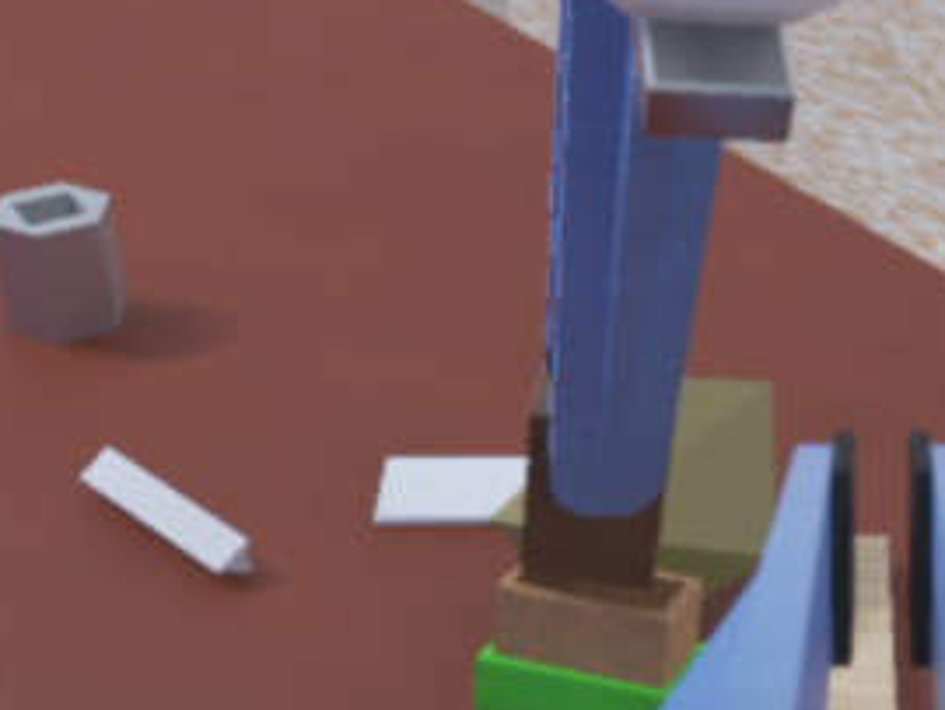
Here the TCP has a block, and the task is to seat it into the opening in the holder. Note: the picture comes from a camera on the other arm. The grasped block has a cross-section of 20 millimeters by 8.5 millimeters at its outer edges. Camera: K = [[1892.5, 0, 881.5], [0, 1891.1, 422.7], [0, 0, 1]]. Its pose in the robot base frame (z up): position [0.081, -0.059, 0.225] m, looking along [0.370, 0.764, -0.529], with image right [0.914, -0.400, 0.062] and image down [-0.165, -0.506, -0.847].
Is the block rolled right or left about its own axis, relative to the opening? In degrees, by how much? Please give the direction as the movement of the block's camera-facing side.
13.7 deg right
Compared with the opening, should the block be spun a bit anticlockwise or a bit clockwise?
clockwise
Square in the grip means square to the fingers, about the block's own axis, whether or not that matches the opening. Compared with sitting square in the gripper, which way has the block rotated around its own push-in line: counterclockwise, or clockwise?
It has rotated clockwise, by 11.5 degrees.
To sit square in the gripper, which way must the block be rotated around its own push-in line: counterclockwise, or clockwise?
It must be rotated counterclockwise, by 11.5 degrees.
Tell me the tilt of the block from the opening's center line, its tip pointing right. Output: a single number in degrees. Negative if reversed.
-1.3
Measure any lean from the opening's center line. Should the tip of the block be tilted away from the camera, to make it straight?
No
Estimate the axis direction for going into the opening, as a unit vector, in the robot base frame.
[-0.14, -0.18, -0.97]
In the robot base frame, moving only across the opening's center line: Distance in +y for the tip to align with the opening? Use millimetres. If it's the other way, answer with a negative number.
-1.0
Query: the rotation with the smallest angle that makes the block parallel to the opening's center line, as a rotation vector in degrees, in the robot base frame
[-26, 7, 2]
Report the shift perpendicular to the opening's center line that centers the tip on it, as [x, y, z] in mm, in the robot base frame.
[1.6, -1.0, 0.0]
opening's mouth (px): (600, 582)
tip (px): (589, 561)
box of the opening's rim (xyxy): [511, 552, 687, 612]
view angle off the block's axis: 39.3 deg
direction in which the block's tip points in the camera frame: [-0.17, 0.68, 0.71]
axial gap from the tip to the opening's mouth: 3.1 mm
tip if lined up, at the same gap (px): (601, 563)
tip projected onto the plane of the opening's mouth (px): (588, 580)
